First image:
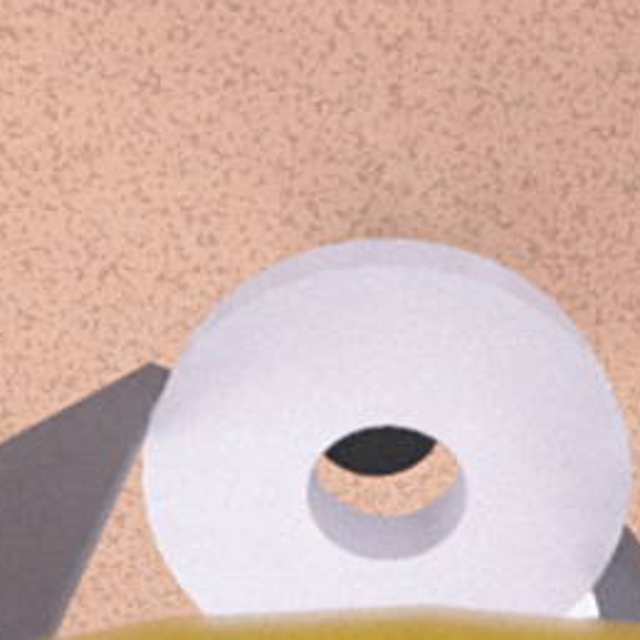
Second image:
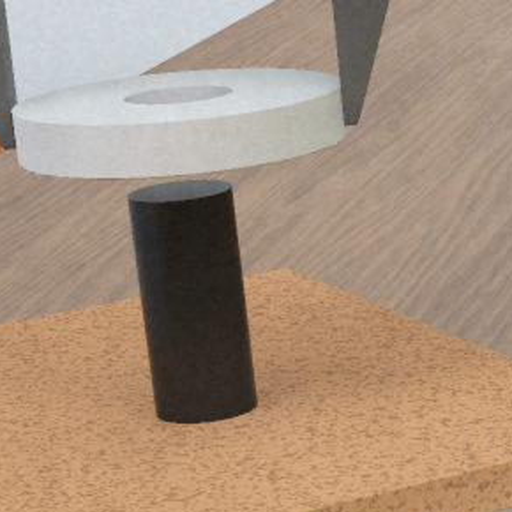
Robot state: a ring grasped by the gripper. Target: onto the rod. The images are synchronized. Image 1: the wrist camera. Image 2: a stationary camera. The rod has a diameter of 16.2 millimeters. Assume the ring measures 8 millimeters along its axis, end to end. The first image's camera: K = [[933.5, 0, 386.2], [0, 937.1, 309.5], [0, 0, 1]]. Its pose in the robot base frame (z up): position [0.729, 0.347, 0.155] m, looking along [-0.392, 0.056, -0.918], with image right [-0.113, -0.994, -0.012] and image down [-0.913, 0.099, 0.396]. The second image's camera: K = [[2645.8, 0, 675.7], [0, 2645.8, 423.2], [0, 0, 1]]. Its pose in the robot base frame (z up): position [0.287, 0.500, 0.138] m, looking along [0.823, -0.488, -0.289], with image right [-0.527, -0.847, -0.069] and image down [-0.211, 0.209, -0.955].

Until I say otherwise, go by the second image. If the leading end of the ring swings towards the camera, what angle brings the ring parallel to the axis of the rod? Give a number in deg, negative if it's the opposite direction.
0
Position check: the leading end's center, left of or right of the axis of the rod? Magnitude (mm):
1.5 mm right
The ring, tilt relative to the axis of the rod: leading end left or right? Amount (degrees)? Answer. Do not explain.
1° left
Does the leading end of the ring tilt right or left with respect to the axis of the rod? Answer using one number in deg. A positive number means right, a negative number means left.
-1
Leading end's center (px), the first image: (387, 452)
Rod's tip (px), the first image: (375, 419)
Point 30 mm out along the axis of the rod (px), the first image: (367, 590)
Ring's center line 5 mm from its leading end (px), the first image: (387, 478)
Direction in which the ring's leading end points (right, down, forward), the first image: [0.00, -0.39, 0.92]
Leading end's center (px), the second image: (184, 147)
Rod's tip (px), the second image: (179, 190)
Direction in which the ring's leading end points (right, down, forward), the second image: [0.06, 0.96, 0.28]
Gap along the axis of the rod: 6.7 mm
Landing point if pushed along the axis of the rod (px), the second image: (189, 189)
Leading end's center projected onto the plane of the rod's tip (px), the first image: (387, 422)
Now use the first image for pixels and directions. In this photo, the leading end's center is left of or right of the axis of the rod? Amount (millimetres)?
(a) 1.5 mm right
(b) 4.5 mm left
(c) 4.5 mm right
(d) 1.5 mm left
a
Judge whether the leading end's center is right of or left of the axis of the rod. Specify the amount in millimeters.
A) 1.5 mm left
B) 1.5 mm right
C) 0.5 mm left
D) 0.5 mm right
B
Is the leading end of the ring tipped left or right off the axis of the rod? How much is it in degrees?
1° left
